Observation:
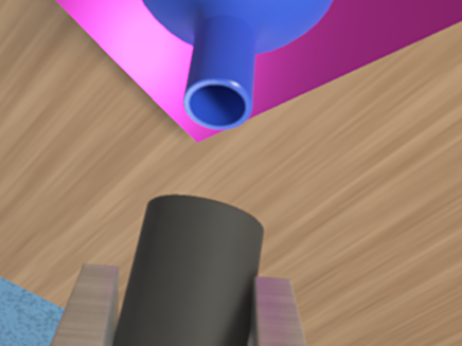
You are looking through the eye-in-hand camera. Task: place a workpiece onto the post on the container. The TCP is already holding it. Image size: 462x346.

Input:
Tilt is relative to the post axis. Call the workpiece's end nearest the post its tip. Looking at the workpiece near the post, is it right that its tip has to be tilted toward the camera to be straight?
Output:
No
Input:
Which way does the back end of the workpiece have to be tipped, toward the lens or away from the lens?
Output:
Toward the lens
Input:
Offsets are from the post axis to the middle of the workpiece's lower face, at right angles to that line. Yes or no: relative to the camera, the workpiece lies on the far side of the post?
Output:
Yes
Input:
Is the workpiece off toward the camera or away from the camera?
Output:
away from the camera
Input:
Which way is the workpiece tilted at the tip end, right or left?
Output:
Right
